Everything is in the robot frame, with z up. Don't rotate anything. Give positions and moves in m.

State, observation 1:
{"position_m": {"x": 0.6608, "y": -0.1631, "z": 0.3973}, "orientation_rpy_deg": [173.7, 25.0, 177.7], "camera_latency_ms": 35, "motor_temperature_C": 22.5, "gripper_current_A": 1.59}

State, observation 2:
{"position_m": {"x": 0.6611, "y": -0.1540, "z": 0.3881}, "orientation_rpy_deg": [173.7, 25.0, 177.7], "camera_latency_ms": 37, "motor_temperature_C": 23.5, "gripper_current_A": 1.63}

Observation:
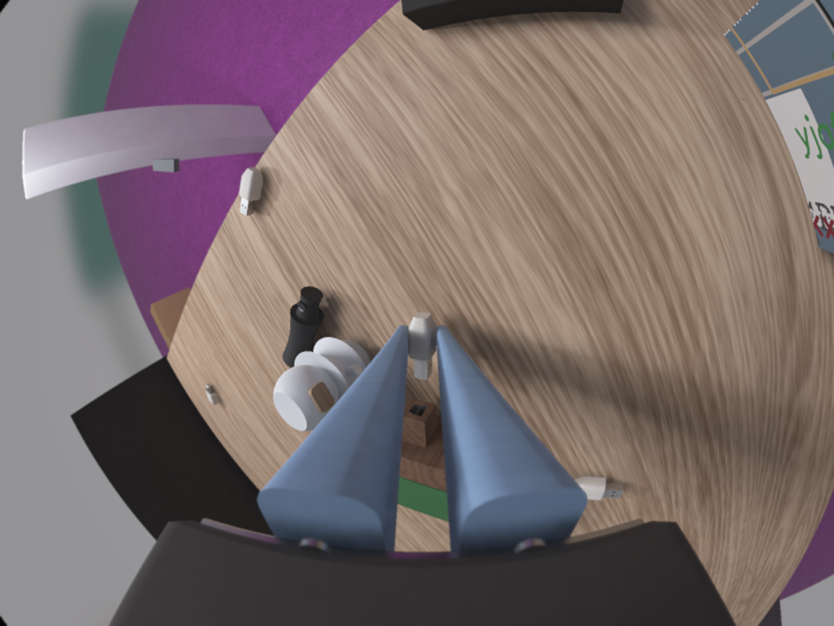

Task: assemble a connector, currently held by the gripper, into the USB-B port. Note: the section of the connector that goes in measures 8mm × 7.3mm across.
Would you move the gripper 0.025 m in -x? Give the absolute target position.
{"x": 0.6361, "y": -0.1540, "z": 0.3881}
